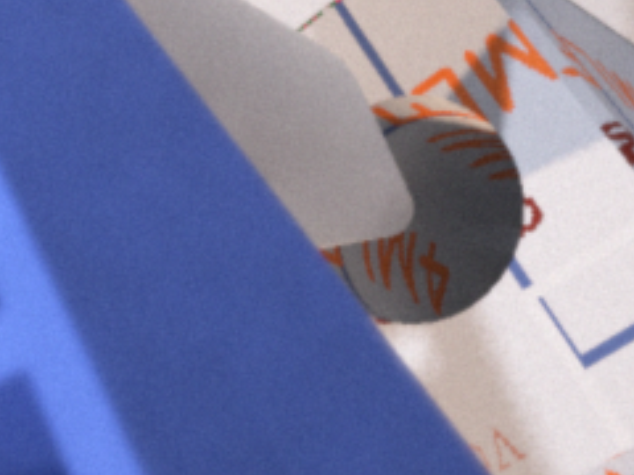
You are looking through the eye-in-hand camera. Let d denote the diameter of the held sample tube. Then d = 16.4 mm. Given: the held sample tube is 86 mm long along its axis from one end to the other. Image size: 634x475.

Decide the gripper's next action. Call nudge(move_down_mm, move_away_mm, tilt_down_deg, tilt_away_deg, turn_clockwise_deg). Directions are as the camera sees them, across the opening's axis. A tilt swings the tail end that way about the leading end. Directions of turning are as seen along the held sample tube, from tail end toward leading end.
nudge(-1.0, -1.1, 0, 0, 0)
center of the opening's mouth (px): [407, 205]
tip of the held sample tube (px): [387, 209]
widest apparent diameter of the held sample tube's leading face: 53 px
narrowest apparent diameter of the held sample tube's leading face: 50 px
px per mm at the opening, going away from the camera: 12.6
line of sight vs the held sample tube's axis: 36°
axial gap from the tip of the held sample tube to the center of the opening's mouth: 0.2 mm
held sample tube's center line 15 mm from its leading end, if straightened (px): [263, 142]
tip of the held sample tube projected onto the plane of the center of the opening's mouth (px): [388, 210]
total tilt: 0°
